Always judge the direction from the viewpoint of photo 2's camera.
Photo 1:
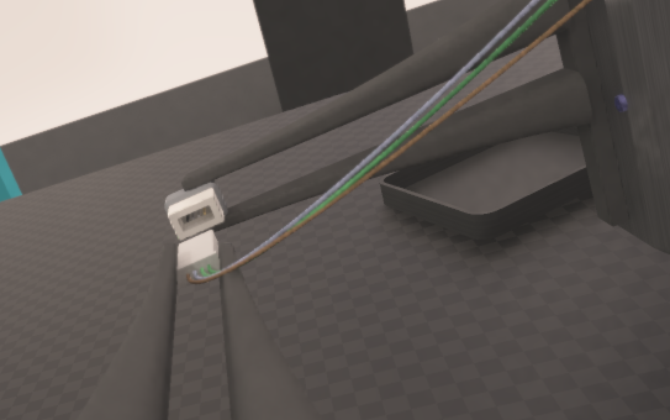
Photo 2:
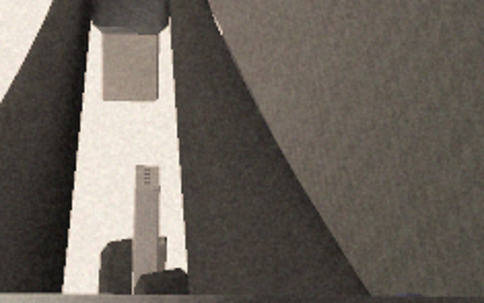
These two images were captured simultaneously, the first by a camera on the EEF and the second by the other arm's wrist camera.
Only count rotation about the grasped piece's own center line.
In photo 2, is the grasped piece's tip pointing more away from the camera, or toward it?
Toward

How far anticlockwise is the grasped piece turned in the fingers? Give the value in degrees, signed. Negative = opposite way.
-24

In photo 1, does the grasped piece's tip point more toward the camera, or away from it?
Away
